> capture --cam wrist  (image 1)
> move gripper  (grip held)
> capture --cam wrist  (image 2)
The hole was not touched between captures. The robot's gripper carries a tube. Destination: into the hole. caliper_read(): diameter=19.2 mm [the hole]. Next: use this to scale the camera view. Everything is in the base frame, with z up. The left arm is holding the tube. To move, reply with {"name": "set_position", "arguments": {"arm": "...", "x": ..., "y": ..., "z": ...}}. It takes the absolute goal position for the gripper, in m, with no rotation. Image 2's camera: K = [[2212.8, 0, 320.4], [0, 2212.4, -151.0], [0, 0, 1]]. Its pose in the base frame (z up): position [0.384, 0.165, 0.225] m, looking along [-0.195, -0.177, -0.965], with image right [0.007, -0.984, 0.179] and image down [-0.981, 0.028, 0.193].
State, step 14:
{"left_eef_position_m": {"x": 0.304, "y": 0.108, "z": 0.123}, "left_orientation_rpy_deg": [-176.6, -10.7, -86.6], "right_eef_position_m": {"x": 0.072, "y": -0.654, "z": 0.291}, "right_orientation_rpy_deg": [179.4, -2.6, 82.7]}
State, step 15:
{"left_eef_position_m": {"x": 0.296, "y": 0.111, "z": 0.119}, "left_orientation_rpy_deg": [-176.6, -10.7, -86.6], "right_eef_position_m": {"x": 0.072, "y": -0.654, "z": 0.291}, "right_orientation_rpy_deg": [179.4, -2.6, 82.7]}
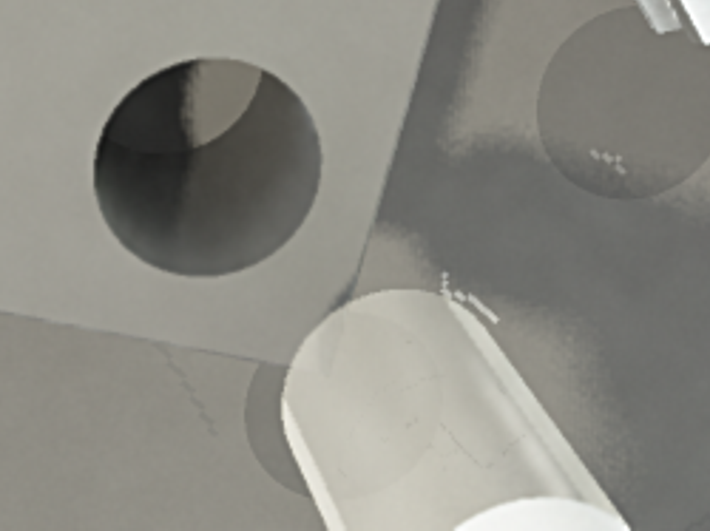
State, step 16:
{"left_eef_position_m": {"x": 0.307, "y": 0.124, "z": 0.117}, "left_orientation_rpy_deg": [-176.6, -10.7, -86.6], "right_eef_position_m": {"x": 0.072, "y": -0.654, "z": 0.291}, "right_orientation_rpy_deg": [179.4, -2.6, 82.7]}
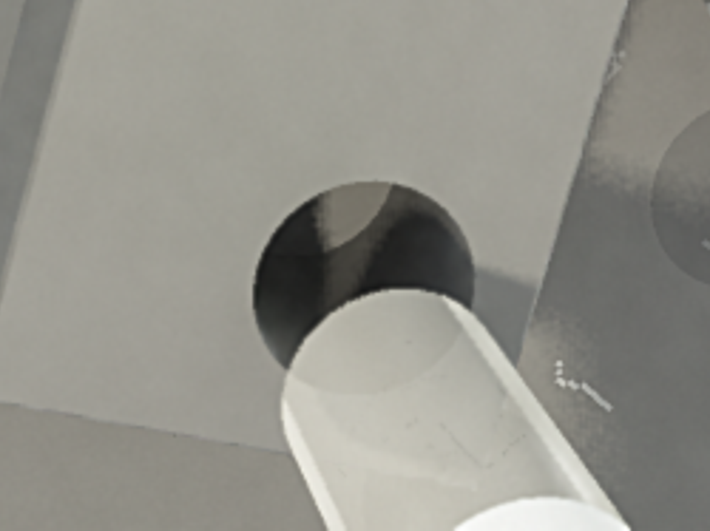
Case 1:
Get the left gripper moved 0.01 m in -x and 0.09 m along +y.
{"name": "set_position", "arguments": {"arm": "left", "x": 0.297, "y": 0.214, "z": 0.117}}
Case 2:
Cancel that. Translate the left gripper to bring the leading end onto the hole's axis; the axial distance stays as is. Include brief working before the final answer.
Now at {"x": 0.307, "y": 0.124, "z": 0.117}
Move by {"x": 0.004, "y": 0.000, "z": 0.000}
x: 0.307 + 0.004 = 0.311
y: 0.124 + 0.000 = 0.124
z: 0.117 + 0.000 = 0.117
Answer: {"name": "set_position", "arguments": {"arm": "left", "x": 0.311, "y": 0.124, "z": 0.117}}
